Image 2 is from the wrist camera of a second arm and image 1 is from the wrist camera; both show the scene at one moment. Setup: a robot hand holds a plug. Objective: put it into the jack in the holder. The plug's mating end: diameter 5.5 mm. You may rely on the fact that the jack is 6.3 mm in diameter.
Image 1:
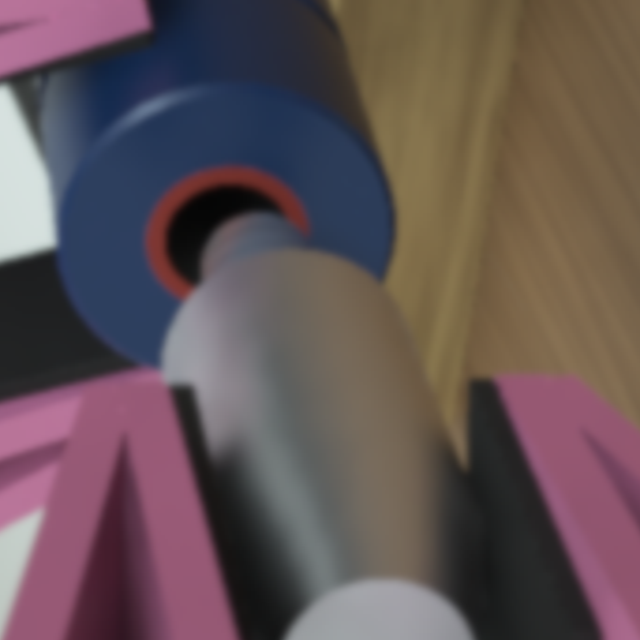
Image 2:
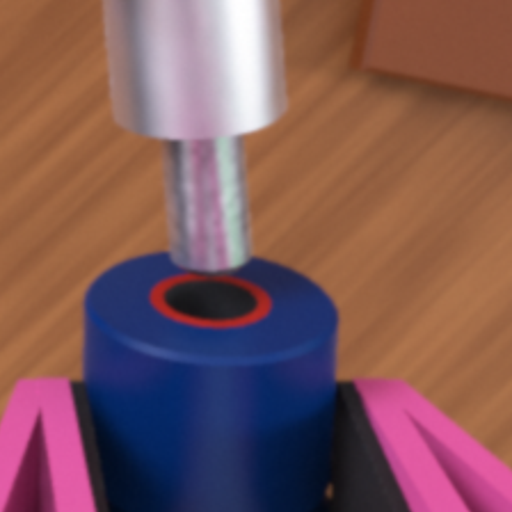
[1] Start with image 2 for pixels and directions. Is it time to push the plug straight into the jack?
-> No. Swing the plug's back end 6° to the right, pivoting on its tip. Shift the plug 1.2 mm nearer to the camera. Then slide it straight in.
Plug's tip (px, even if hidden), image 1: [256, 258]
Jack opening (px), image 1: [227, 238]
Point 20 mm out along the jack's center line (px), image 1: [283, 487]
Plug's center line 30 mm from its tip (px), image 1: [357, 598]
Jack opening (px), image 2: [210, 300]
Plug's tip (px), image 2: [212, 265]
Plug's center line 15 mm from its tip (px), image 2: [194, 51]
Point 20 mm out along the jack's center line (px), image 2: [220, 12]
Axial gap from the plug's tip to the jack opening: 2.0 mm
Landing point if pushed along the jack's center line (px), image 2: [211, 292]
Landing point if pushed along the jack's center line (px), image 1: [251, 237]
